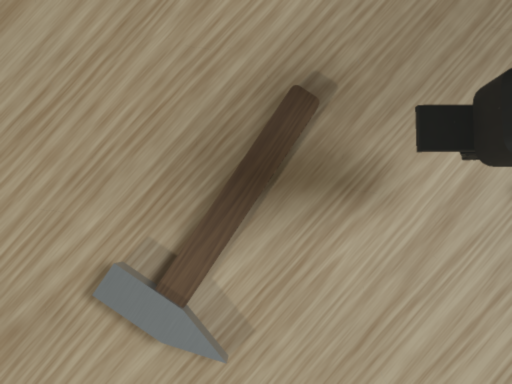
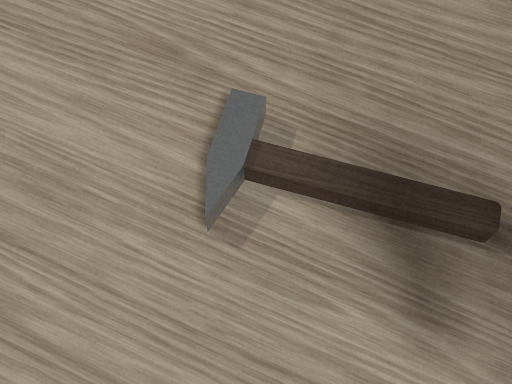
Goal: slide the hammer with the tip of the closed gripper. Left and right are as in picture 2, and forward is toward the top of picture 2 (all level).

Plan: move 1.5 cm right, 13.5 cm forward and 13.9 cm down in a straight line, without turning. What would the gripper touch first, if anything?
The hammer
